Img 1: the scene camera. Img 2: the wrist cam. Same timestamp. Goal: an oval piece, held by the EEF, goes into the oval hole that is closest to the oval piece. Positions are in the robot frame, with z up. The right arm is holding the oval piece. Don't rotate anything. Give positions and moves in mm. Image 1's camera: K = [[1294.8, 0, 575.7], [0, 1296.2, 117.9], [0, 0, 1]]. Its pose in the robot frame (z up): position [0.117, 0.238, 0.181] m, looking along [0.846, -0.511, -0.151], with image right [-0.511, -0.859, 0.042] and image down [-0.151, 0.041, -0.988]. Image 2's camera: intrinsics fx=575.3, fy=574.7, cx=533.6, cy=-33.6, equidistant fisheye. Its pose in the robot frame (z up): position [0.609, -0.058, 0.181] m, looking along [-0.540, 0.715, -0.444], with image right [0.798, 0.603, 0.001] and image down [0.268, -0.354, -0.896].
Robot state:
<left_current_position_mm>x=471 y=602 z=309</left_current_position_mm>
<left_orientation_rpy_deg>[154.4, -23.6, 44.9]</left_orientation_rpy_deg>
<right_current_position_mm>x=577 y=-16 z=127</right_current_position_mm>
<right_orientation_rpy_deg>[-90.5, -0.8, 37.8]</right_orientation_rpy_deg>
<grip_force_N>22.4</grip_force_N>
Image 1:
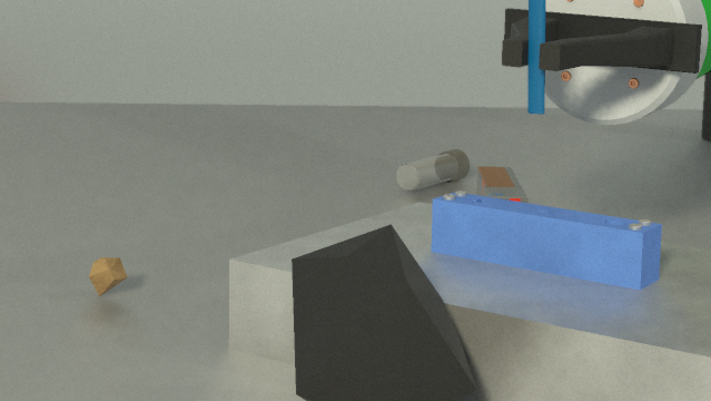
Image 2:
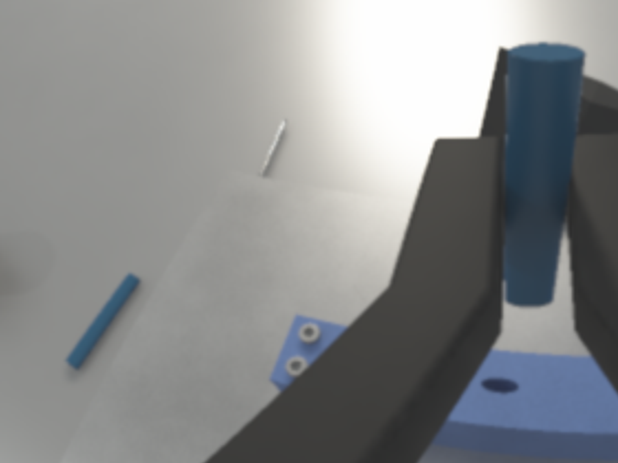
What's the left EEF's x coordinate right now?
471
